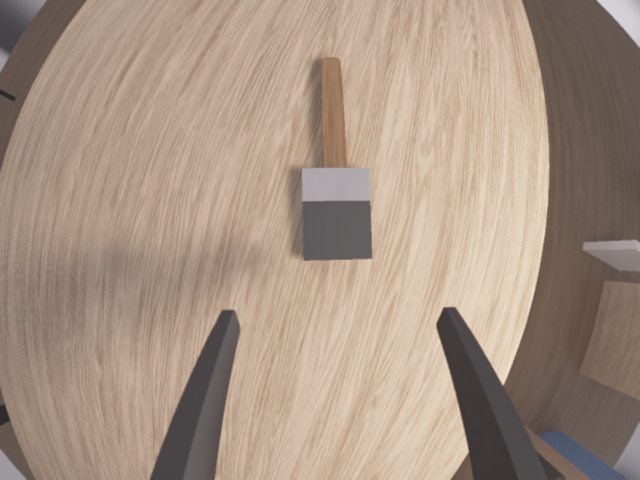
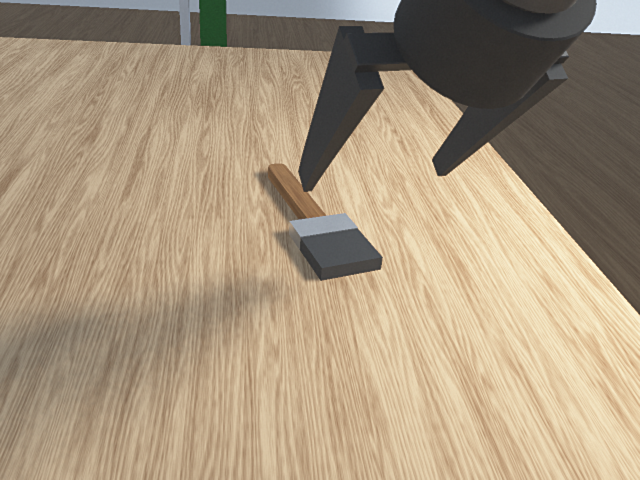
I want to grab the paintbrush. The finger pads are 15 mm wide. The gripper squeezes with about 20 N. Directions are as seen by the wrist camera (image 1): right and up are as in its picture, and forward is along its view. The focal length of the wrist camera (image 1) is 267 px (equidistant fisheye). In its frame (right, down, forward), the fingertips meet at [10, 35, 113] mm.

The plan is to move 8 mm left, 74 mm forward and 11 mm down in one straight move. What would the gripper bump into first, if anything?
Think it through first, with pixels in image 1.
Path of the gripper's tip: [341, 320] to [322, 305]
Height above the table: 98 mm to 24 mm
Nothing is in the way.
Answer: Nothing

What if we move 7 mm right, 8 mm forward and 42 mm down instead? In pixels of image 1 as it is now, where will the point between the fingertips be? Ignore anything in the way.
[352, 392]

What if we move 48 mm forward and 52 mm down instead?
[334, 372]
